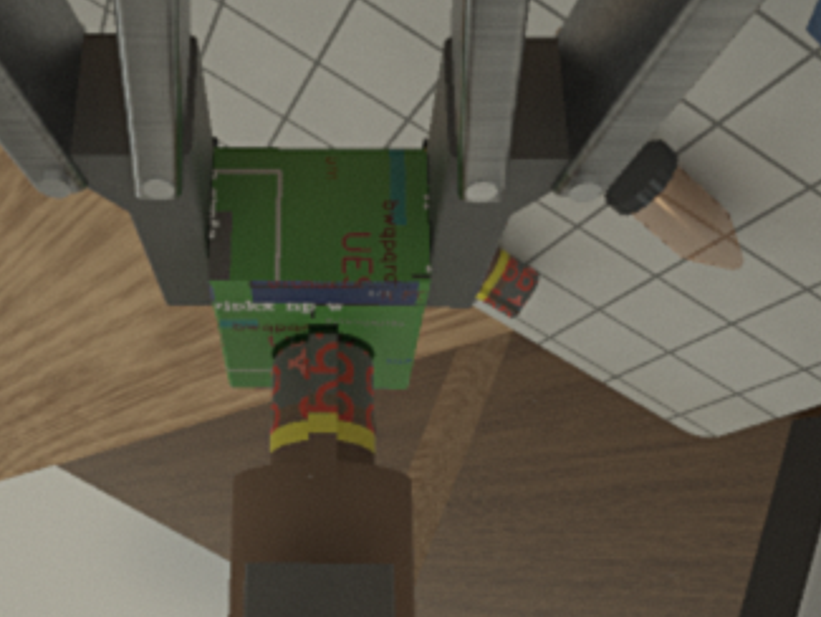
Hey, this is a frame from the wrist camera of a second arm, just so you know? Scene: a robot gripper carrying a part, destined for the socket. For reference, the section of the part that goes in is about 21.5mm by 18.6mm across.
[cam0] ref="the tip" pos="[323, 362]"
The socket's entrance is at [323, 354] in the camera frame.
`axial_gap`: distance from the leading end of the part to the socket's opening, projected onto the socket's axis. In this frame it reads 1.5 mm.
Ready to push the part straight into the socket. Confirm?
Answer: Yes. It's lined up and straight, so slide it straight in.
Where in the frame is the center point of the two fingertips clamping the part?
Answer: [319, 593]
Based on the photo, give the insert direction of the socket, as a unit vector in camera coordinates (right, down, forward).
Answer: [0.01, -0.95, 0.31]
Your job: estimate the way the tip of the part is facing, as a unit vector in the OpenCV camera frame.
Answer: [0.01, -0.95, 0.31]
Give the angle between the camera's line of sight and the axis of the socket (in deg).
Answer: 65
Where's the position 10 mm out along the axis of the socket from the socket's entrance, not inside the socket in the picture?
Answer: [322, 405]
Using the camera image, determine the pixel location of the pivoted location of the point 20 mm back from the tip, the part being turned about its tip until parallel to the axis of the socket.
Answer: [322, 465]
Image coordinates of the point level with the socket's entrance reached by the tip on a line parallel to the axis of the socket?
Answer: [323, 354]
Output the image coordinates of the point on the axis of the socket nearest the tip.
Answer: [323, 362]
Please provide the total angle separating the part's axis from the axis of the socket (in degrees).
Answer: 0
